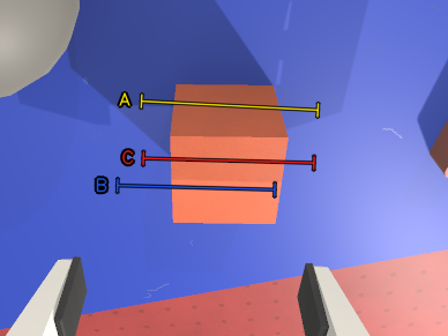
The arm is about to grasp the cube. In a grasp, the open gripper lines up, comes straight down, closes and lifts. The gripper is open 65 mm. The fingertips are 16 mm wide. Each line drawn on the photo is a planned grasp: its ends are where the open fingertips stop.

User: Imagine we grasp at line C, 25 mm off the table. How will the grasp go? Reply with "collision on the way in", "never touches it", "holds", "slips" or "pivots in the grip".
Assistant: holds
